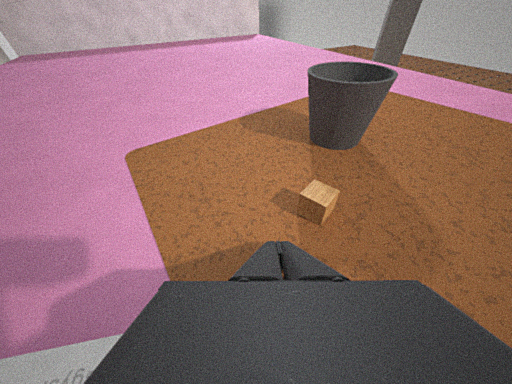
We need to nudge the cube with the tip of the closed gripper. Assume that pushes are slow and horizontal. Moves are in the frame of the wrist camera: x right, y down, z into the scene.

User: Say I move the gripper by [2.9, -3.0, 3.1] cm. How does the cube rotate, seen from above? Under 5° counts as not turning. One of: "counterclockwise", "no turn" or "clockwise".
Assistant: clockwise
